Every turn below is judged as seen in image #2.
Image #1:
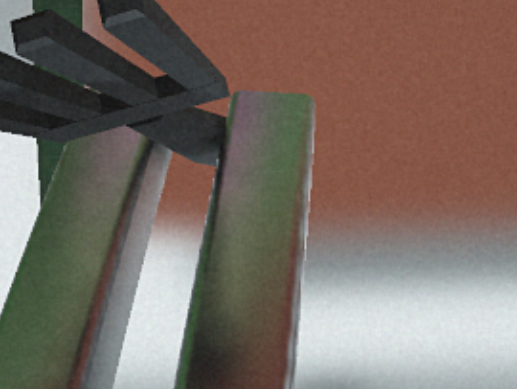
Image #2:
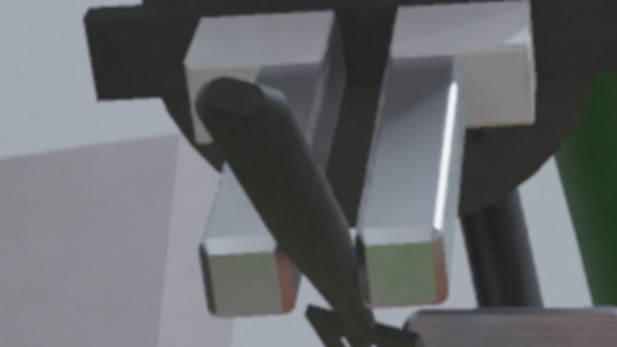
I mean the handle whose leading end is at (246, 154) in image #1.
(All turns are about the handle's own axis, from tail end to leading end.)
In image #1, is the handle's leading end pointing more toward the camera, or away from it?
away
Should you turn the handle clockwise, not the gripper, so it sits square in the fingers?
no
